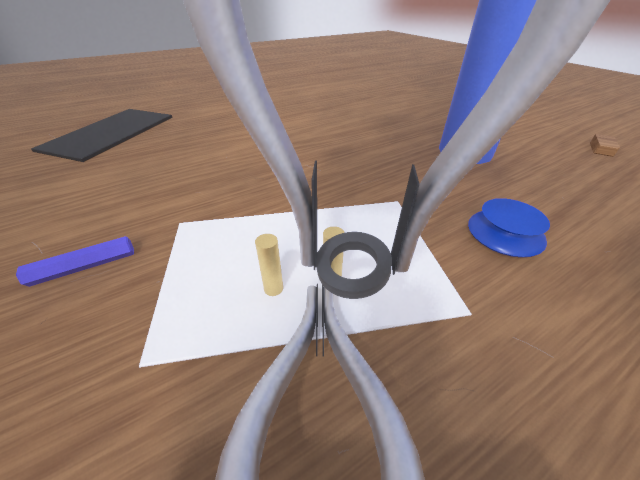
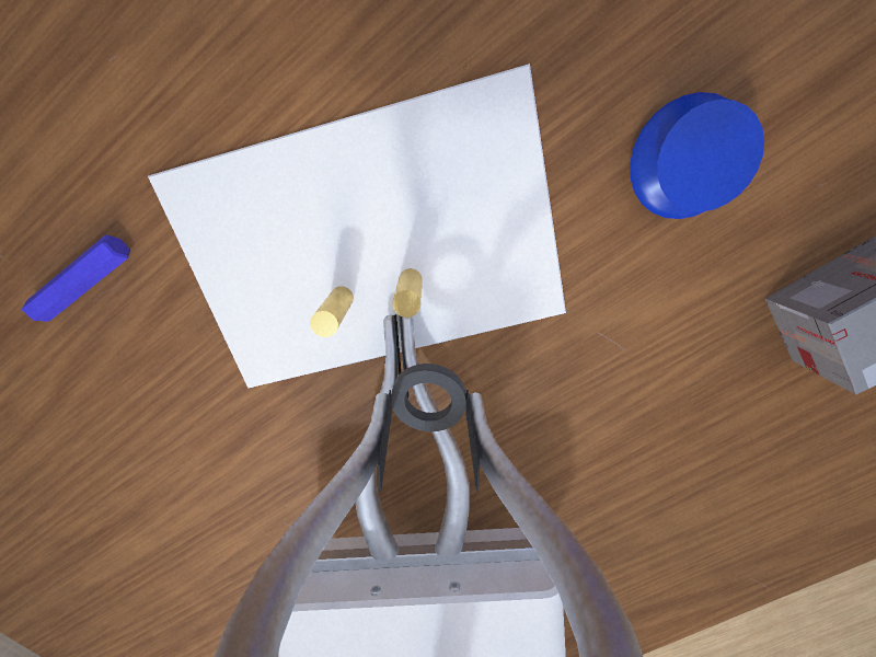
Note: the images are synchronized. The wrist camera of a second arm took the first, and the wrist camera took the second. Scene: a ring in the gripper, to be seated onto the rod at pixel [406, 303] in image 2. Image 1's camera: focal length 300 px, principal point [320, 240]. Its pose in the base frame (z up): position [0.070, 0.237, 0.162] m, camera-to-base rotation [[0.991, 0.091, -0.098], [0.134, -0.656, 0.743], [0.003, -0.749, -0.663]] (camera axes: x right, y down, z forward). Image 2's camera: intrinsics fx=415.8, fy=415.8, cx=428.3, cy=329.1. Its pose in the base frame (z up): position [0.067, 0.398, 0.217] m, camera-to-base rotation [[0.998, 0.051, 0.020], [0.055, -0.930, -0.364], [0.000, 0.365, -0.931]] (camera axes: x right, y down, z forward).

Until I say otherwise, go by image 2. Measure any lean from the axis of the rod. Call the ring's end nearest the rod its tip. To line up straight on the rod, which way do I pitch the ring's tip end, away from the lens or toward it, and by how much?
Away from the lens, 7°
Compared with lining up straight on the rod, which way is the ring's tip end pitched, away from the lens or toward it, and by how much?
Toward the lens, 7°
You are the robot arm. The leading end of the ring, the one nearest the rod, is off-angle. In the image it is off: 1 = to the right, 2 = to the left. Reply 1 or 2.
1
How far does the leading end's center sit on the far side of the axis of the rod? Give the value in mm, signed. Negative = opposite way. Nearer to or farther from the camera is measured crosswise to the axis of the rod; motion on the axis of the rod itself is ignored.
32.1
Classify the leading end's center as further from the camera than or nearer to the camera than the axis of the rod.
further
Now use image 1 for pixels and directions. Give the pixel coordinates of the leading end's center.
[353, 267]
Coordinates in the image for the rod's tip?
[333, 233]
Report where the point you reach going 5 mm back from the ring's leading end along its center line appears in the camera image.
[353, 259]
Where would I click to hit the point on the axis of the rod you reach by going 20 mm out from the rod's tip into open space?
[335, 199]
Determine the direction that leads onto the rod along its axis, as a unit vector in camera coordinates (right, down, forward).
[0.00, 0.75, 0.66]
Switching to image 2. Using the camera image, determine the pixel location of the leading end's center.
[429, 394]
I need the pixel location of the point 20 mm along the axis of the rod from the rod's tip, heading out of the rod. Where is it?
[403, 322]
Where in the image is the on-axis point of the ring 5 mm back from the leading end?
[428, 402]
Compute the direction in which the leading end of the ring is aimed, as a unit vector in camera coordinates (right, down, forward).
[0.10, -0.47, 0.88]
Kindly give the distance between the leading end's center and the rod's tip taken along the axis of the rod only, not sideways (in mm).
10.9 mm
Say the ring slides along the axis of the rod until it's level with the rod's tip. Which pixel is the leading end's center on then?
[429, 380]
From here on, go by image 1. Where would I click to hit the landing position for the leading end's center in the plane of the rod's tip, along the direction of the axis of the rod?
[351, 285]
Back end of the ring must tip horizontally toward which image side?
Right
